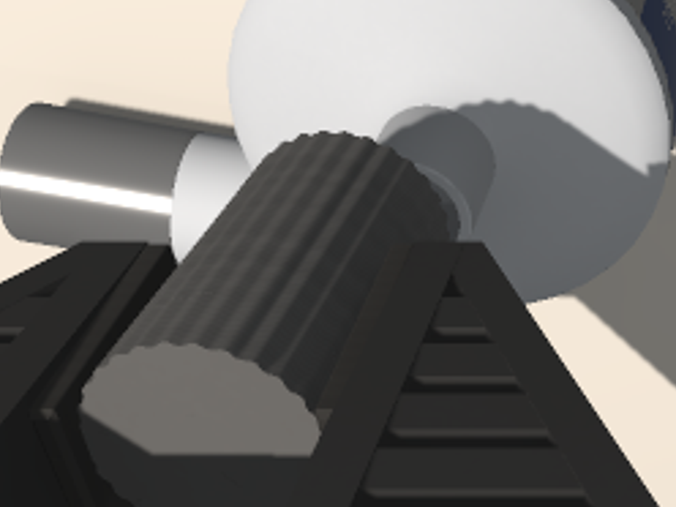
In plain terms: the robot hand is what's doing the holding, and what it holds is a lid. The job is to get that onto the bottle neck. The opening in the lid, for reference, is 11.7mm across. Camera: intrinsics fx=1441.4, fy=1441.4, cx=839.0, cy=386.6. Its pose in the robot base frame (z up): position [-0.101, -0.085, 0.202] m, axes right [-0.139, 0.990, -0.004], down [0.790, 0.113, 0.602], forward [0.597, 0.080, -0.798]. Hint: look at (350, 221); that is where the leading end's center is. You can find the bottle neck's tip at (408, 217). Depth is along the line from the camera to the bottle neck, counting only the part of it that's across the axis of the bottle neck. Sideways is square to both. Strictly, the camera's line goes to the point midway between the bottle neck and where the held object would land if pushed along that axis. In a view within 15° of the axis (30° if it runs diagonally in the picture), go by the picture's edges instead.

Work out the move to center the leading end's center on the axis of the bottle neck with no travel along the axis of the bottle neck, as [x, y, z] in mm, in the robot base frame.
[4.8, 2.1, 0.0]

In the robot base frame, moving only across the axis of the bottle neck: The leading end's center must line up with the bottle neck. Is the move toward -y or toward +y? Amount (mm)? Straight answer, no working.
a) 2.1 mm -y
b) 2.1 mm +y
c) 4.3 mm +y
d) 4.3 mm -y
b

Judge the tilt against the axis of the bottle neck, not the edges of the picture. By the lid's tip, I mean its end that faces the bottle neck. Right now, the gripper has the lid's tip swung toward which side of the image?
Right

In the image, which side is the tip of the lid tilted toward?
Right

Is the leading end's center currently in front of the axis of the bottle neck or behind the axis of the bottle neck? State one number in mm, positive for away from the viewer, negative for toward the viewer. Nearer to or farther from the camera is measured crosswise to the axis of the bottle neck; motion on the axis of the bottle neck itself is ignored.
-3.5

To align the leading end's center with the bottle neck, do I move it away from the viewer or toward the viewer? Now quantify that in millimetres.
3.5 mm away

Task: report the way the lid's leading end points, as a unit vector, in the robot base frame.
[0.03, 0.03, -1.00]

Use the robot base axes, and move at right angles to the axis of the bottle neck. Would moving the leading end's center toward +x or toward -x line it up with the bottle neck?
+x
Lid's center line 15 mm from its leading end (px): (285, 324)
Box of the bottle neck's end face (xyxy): [345, 162, 471, 270]
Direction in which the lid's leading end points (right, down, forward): [0.03, -0.57, 0.82]
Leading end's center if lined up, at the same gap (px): (380, 276)
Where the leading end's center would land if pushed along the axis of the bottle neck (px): (381, 164)
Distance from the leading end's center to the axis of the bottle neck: 5.3 mm
